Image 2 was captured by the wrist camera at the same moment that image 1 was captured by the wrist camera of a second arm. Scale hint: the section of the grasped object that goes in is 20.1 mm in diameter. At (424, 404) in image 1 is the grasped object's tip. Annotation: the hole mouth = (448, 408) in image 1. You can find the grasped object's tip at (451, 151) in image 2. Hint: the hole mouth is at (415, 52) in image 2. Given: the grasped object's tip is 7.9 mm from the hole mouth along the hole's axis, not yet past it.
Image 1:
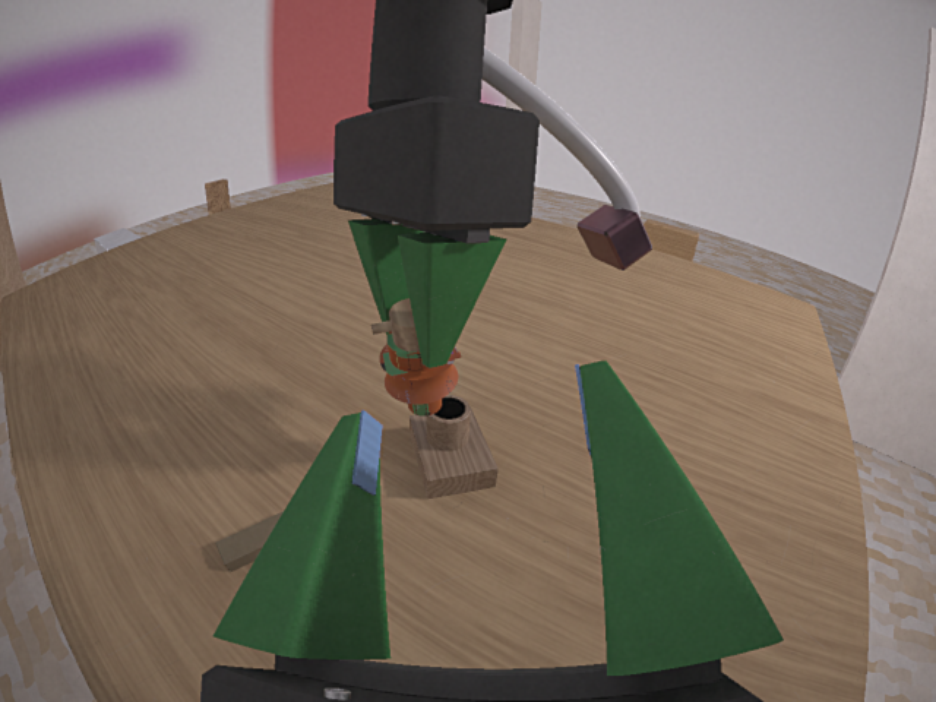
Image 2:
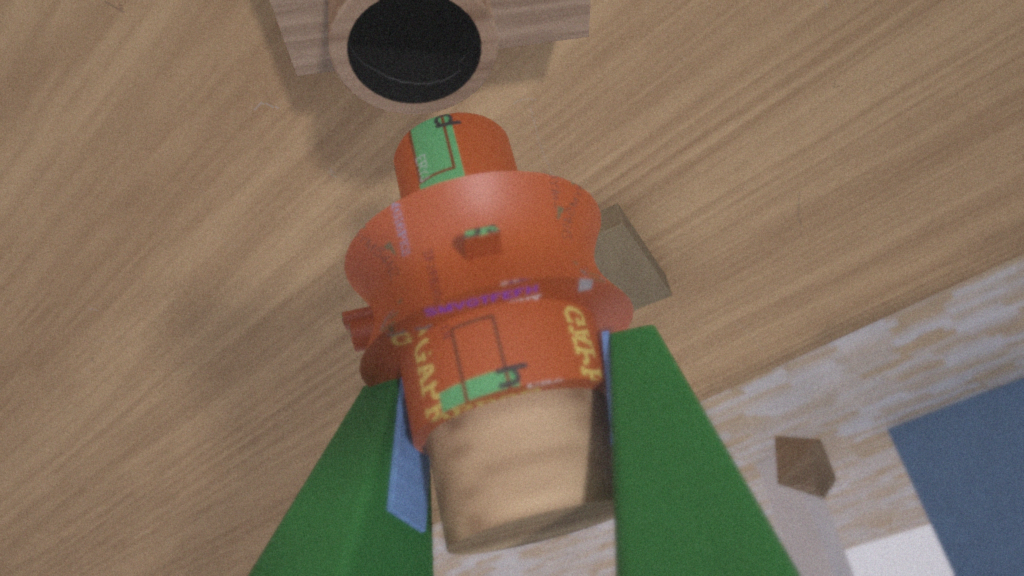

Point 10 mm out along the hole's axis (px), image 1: (448, 395)
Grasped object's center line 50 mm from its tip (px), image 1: (415, 335)
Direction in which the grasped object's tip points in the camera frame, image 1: [0.04, 0.79, 0.62]
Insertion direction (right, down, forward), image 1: [-0.05, 0.85, 0.53]
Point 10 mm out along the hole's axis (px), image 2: (420, 93)
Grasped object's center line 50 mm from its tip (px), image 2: (518, 426)
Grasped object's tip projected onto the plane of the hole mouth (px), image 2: (446, 119)
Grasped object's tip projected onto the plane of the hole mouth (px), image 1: (425, 414)
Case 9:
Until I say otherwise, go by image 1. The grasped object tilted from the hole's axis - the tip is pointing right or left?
Right
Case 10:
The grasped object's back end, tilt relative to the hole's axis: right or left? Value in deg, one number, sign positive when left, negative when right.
5
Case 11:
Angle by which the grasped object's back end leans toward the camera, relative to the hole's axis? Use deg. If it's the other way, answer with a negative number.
6
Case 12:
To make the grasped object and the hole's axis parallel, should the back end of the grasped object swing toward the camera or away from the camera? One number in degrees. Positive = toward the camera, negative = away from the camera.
-6
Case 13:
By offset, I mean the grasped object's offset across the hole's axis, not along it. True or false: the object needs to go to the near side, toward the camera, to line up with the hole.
False
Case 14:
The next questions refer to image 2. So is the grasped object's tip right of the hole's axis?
Yes
